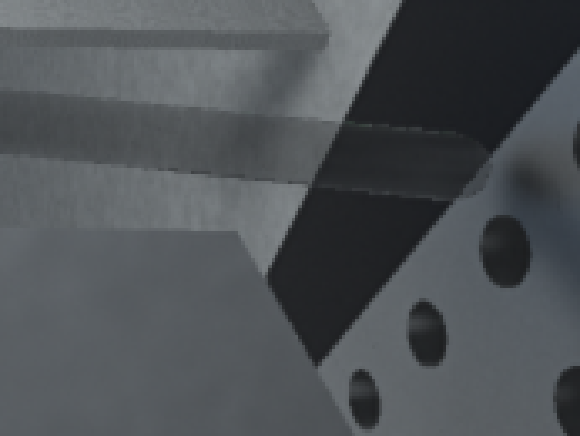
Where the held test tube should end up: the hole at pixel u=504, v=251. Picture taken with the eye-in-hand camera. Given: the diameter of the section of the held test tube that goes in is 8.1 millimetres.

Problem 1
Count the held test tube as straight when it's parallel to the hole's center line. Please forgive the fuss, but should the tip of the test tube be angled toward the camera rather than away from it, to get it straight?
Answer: No
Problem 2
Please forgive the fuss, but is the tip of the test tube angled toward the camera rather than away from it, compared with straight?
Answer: Yes
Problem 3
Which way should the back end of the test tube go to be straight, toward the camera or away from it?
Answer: Toward the camera, by 4°.
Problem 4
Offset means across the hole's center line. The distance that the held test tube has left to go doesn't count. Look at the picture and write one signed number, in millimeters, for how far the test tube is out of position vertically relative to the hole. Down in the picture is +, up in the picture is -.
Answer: -9.6 mm
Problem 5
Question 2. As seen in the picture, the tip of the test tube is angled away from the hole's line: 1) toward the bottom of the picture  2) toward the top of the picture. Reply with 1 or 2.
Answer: 1
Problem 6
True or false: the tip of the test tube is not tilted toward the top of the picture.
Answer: True
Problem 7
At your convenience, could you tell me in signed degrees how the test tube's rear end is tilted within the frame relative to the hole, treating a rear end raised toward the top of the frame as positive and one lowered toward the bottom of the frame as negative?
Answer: +5°
